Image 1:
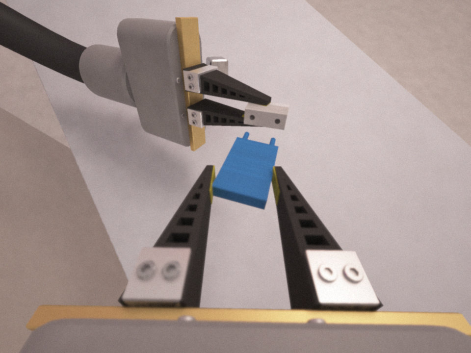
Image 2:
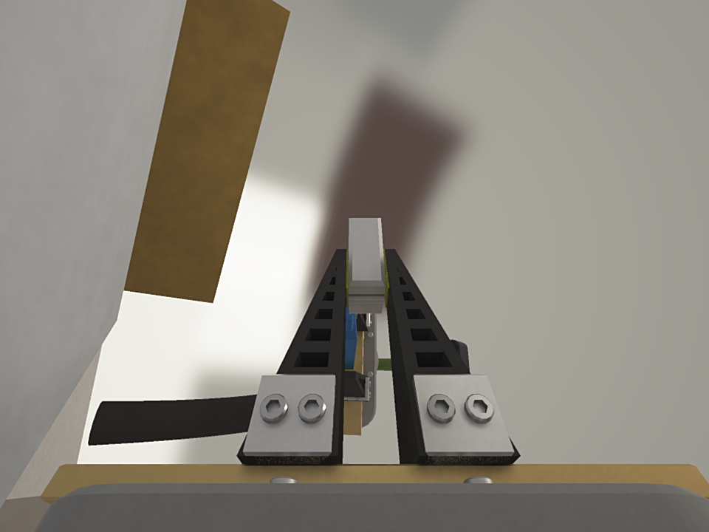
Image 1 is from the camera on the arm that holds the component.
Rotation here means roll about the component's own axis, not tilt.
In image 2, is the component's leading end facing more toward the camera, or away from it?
Toward
